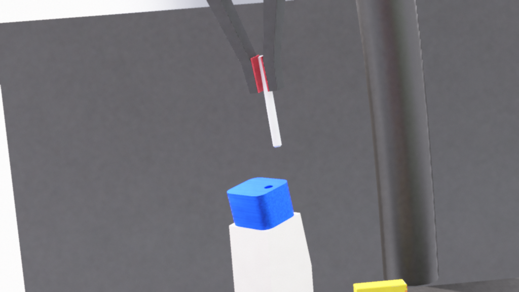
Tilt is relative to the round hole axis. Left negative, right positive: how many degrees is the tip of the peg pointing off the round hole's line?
-3°
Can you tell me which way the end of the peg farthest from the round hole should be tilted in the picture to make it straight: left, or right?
Left
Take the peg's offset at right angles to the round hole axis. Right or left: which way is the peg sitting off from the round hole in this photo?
right
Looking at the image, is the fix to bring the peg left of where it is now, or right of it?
The fix is to bring it left.
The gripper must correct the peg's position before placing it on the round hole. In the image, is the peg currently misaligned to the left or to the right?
To the right
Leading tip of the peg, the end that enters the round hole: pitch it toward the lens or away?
Away
